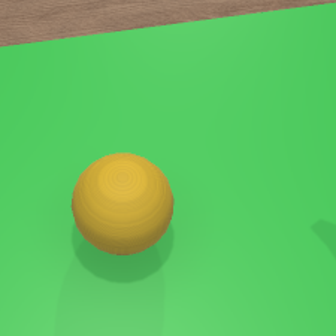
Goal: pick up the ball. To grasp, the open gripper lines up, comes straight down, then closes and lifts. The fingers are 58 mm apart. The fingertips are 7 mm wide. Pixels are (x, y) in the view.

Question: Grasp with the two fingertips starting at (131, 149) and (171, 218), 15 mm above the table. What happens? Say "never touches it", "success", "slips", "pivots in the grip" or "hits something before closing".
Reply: hits something before closing
